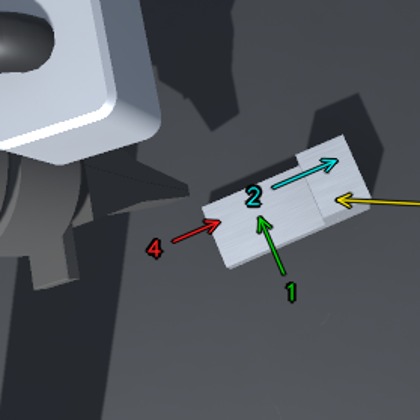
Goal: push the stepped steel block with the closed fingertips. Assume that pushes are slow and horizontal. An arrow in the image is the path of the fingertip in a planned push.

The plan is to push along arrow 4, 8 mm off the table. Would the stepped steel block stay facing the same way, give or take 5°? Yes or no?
Yes
